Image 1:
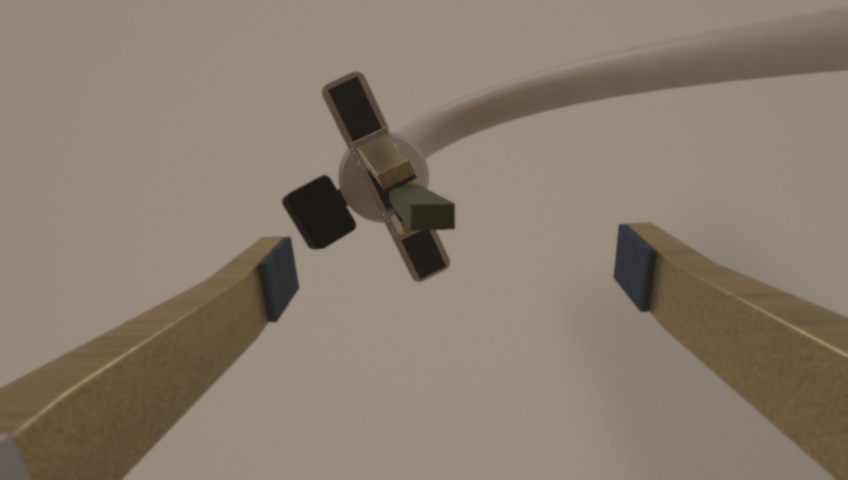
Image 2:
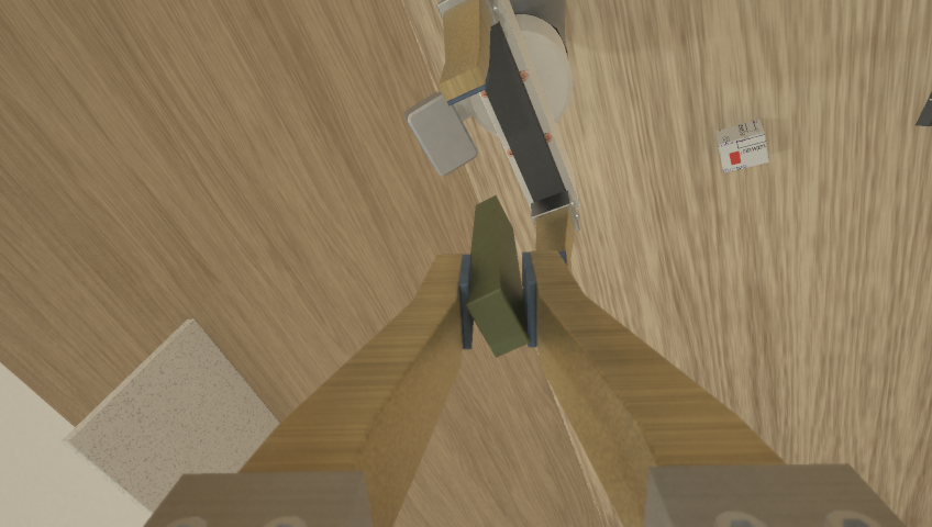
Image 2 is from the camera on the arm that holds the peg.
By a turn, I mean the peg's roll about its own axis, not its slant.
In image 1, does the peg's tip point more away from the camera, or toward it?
Toward
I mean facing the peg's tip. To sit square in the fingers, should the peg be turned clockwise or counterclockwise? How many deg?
25° counterclockwise
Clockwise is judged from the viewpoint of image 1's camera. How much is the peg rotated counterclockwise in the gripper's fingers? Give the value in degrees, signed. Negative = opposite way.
-25
